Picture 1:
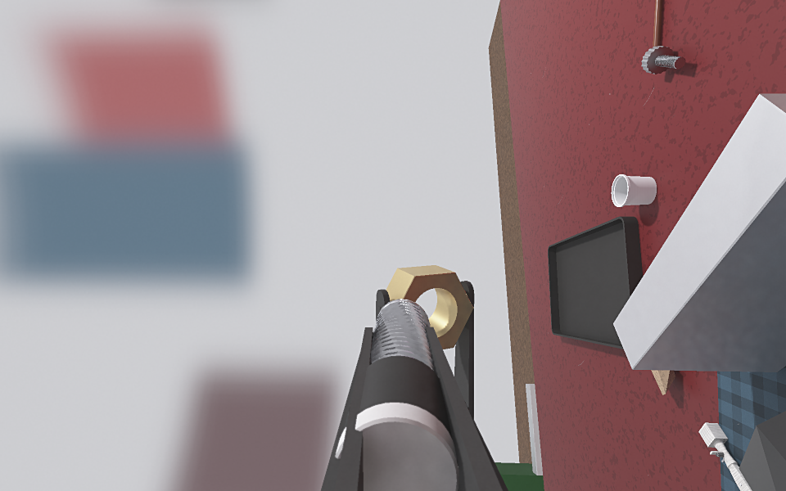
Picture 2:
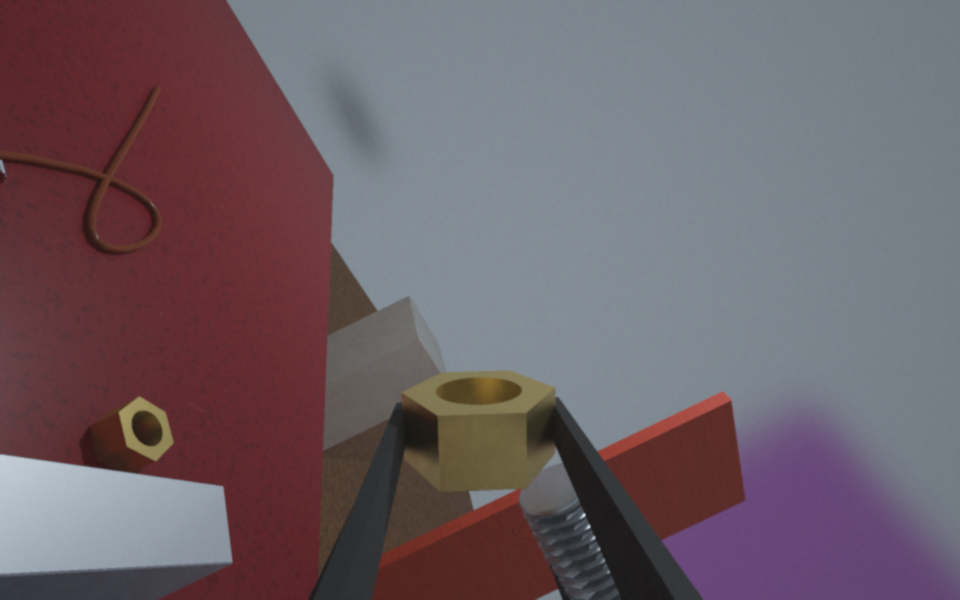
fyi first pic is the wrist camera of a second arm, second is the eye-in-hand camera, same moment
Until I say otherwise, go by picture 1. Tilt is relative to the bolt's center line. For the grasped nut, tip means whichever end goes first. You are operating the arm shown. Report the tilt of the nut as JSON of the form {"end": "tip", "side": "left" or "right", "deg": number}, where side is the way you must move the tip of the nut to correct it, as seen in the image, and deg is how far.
{"end": "tip", "side": "left", "deg": 24.7}
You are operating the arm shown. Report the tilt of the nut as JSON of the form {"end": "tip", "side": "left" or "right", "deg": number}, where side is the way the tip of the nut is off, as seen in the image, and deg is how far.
{"end": "tip", "side": "right", "deg": 24.7}
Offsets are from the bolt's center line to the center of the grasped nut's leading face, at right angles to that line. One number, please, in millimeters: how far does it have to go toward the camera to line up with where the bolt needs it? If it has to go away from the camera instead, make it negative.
+1.8 mm
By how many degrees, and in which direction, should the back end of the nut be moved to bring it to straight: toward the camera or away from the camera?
2.8°, away from the camera
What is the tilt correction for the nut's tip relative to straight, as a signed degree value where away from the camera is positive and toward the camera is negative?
-2.8°
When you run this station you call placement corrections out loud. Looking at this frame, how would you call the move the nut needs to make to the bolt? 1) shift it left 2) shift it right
1
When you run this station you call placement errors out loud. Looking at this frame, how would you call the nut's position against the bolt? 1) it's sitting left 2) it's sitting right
2
